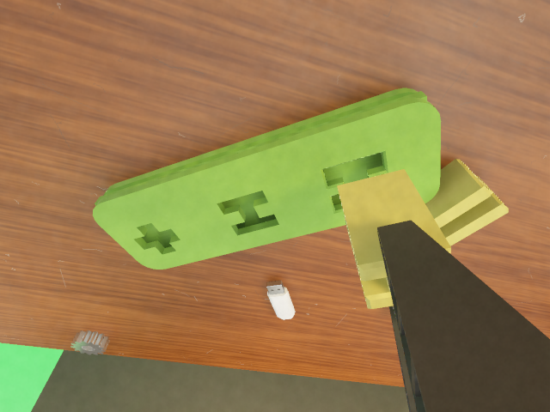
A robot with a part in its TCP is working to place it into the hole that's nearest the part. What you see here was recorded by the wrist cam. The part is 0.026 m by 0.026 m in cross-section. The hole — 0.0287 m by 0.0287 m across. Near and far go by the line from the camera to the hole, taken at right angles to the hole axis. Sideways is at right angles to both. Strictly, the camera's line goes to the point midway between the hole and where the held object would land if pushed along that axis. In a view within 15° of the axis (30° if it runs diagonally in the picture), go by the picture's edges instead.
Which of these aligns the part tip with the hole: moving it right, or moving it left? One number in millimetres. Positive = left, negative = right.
3.8
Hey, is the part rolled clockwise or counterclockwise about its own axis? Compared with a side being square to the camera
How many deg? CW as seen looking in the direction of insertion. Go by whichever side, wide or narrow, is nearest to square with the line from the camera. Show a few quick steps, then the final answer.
Across its leading end, its midline runs from [344, 206] to [401, 193]
Square to the camera, that would run from [345, 209] to [400, 189]
So it's rolled about 9° clockwise
Answer: clockwise, 9°
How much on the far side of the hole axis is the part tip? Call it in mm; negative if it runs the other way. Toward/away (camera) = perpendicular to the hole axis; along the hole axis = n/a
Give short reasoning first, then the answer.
Leading end at [372, 199], hole at [357, 184]
Gap along the axis ≈ 22.8 mm
Pushed straight in, it lands at [360, 169]
Its miss has a component of 13.2 px closer to the camera
Scale that way ≈ 1.59 px/mm
Offset = 13.2 / 1.59 = 8.3 mm
Answer: -8.3
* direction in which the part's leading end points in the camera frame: [0.00, -0.66, 0.75]
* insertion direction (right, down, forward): [0.00, -0.65, 0.76]
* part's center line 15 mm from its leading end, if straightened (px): [382, 224]
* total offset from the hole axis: 9.1 mm
